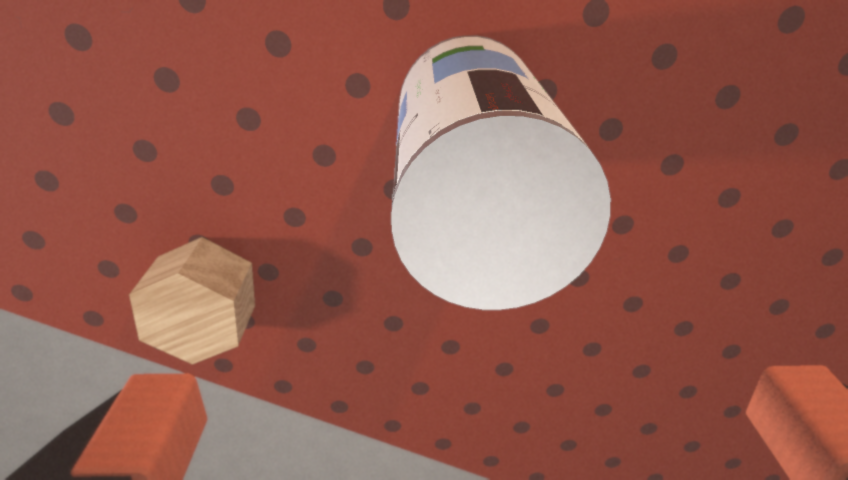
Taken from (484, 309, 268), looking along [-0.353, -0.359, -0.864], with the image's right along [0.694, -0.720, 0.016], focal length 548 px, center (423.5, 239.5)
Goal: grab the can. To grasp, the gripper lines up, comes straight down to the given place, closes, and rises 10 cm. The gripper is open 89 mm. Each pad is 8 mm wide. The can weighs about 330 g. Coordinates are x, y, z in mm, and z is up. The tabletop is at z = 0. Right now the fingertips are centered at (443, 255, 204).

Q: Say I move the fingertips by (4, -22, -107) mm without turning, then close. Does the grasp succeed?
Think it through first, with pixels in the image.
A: Open fingertips: (369, 186) and (629, 184)
Their height above the table: 97 mm
Way in: clear.
The fingers overlap it by 25 mm from their tips.
Width at the pads: 65 mm
Once gripped, the pads press on it head-on.
Weight: about 330 g
Center of mass: (479, 149), 2 mm horizontally from the middle of where it's gripped
The pads can hold that.
Answer: Yes.
